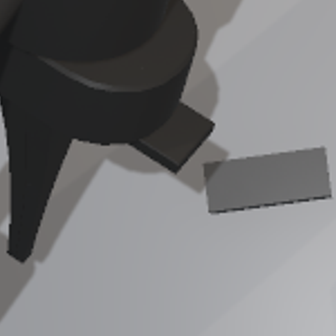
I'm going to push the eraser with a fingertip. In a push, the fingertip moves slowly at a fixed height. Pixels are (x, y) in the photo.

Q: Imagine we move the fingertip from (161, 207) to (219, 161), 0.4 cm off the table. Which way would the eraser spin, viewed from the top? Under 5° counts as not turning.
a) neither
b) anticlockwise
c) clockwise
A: c
